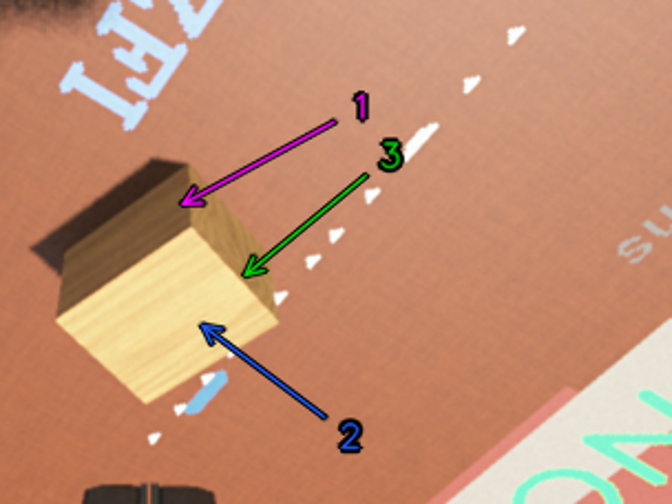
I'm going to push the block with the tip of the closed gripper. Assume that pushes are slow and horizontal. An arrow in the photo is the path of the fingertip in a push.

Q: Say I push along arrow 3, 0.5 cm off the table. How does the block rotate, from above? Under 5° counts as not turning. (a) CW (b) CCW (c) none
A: a
